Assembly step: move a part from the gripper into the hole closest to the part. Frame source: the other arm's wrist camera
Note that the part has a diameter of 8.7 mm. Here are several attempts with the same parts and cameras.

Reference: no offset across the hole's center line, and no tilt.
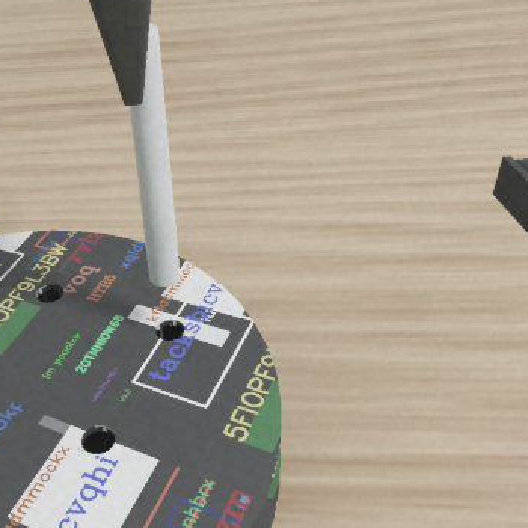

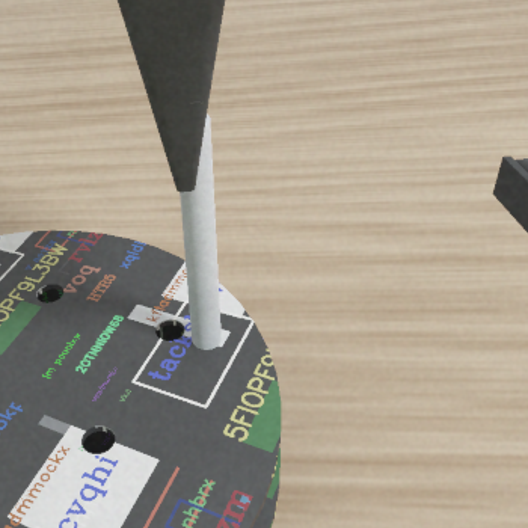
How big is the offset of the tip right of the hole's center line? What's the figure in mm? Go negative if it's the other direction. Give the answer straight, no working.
11
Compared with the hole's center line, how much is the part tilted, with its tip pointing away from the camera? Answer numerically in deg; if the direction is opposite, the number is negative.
1
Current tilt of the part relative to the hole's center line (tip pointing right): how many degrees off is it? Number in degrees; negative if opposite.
0
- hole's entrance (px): x=170, y=329
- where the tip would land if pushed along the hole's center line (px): x=206, y=339

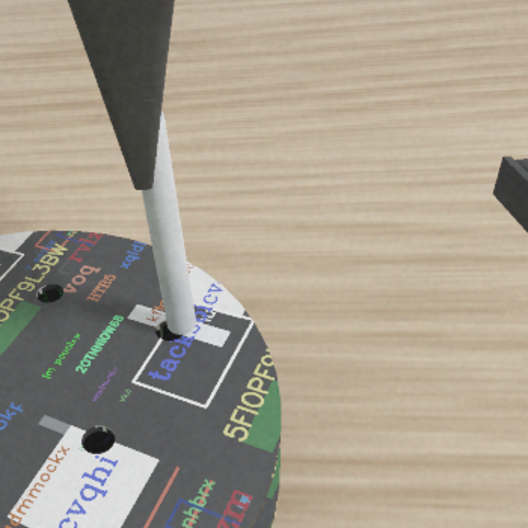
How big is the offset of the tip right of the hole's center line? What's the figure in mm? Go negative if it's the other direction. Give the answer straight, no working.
4
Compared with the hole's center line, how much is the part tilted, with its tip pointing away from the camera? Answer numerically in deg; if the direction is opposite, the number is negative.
5
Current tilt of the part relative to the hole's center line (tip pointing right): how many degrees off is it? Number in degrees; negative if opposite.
3
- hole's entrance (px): x=170, y=329
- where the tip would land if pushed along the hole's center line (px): x=182, y=328

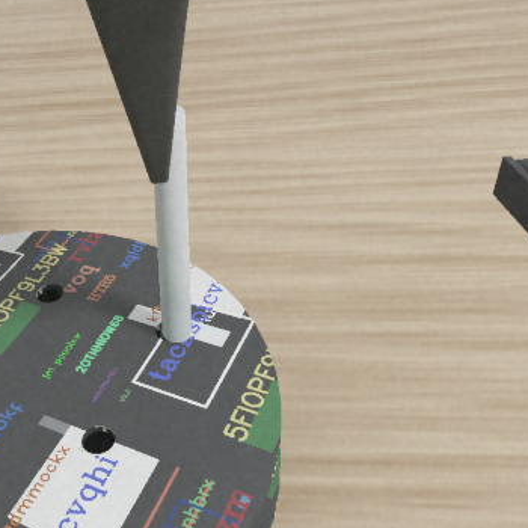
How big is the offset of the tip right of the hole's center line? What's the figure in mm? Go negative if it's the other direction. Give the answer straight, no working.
2
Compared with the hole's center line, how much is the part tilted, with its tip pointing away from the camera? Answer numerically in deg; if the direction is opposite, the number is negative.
0
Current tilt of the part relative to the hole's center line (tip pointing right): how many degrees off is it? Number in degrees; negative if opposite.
-2
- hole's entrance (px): x=170, y=329
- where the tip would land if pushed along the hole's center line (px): x=177, y=332

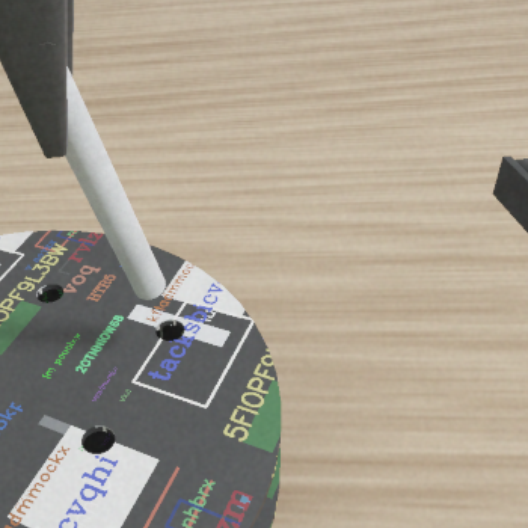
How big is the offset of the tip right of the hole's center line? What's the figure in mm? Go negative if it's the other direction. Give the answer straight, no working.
-4
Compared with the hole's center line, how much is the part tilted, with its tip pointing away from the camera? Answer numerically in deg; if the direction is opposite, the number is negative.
11
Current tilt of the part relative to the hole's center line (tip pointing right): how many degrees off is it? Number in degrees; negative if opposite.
12
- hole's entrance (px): x=170, y=329
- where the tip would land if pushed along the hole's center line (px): x=158, y=358

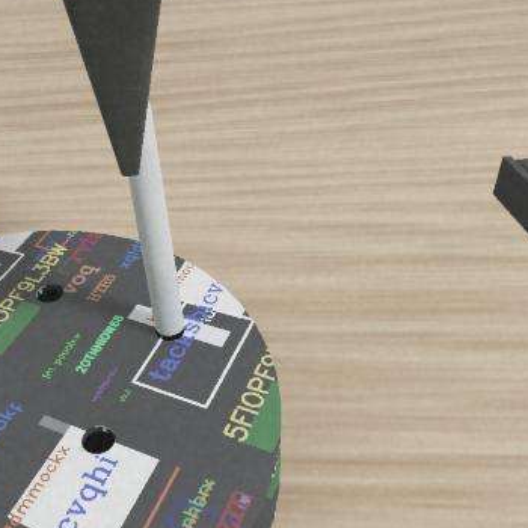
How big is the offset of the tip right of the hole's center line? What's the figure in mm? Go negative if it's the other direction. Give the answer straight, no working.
0
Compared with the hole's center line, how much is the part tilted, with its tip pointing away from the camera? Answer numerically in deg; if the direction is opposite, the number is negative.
-1
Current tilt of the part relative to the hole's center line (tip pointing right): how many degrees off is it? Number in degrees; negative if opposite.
3
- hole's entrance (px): x=170, y=329
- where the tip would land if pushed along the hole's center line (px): x=170, y=330

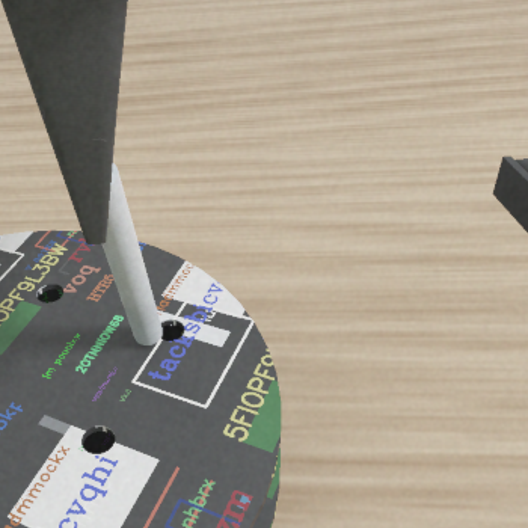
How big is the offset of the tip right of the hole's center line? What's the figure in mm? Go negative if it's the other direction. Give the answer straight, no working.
-7
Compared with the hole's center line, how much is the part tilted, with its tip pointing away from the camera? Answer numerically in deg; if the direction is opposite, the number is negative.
17
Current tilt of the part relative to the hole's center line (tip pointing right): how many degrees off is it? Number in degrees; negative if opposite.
5
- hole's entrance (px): x=170, y=329
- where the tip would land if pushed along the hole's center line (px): x=148, y=340
